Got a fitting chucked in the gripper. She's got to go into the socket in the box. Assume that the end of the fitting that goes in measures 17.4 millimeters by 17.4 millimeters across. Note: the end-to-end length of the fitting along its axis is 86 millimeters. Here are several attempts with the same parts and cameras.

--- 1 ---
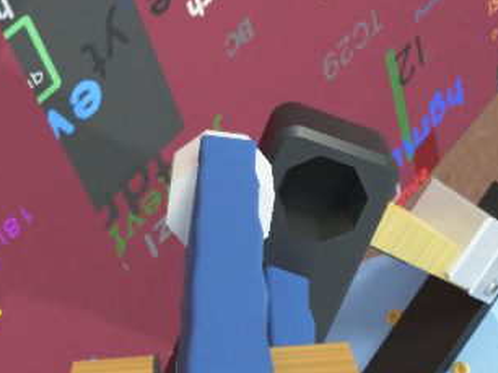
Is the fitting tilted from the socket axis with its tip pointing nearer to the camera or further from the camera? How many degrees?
0 degrees

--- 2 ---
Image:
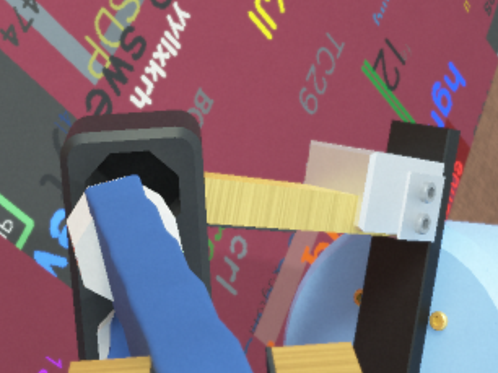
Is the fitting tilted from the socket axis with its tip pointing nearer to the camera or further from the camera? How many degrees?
Further, 3 degrees

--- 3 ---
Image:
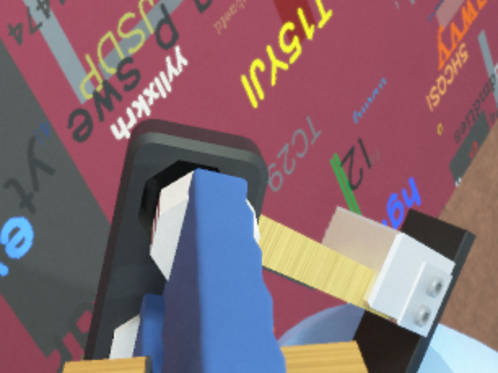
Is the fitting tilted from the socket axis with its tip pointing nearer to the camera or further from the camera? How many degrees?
Nearer, 3 degrees

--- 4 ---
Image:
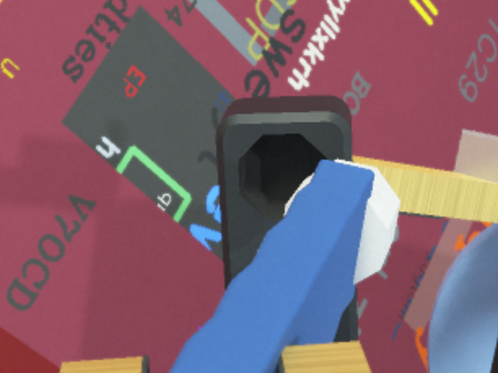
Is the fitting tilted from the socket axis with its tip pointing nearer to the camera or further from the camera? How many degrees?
Nearer, 2 degrees

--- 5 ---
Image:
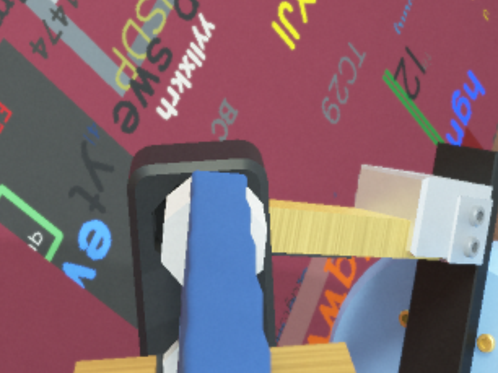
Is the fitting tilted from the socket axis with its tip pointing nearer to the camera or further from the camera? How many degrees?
0 degrees

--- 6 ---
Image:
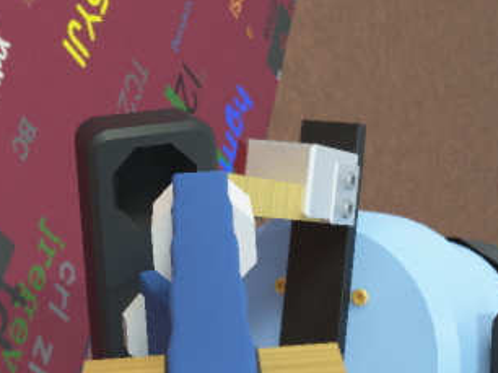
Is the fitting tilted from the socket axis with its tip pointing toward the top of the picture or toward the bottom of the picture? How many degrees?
Up, 2 degrees

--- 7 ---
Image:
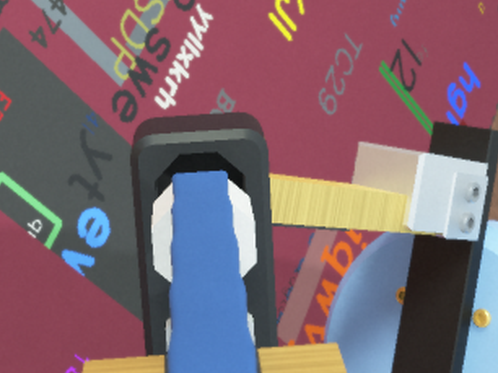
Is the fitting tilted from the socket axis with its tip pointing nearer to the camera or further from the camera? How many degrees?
0 degrees

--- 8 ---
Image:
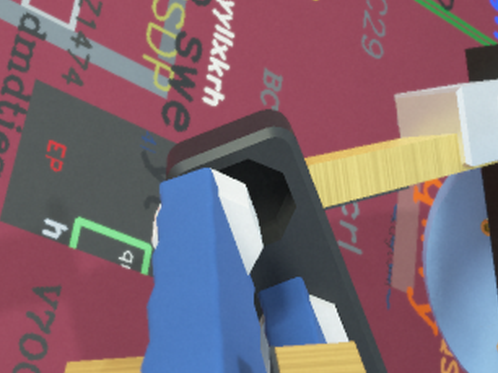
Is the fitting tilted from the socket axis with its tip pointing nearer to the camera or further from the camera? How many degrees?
Further, 1 degree
